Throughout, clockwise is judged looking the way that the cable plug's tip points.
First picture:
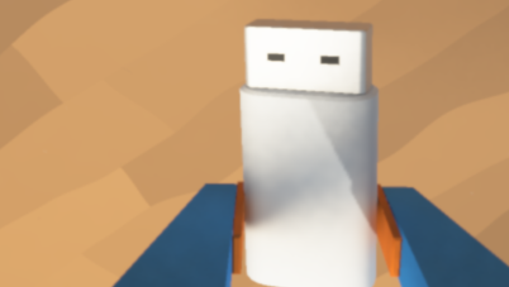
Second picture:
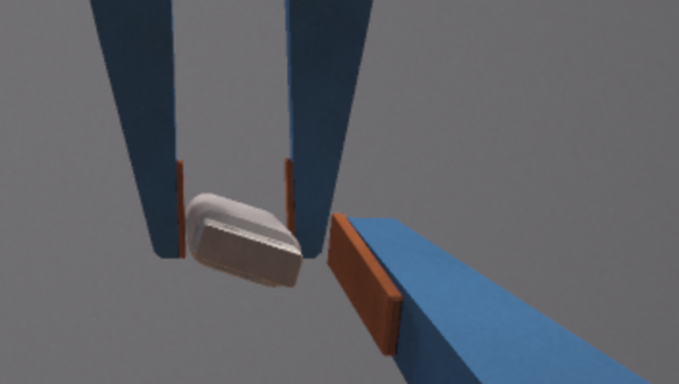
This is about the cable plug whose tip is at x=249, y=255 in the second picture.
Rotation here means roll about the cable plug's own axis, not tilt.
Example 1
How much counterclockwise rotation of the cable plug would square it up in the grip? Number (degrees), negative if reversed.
-18
